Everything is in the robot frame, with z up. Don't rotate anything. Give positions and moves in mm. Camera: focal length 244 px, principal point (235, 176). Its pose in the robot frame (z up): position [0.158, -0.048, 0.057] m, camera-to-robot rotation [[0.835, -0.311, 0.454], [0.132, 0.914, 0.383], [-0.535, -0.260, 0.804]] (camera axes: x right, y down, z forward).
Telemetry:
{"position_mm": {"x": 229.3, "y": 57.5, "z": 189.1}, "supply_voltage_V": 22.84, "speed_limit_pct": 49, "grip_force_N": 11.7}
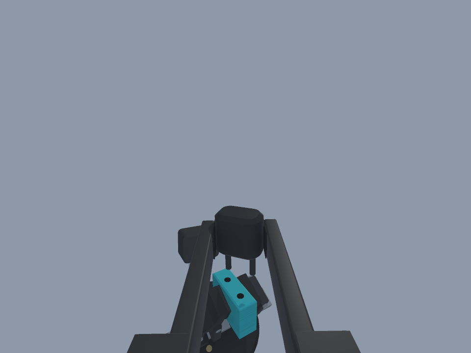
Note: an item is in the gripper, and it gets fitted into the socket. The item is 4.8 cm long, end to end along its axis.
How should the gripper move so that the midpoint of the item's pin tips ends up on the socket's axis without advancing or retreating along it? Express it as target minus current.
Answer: {"x": -5.8, "y": -0.9, "z": 0.1}

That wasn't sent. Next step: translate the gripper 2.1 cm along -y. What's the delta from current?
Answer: {"x": 0.0, "y": -21.0, "z": 0.0}

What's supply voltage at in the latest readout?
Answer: 22.84 V
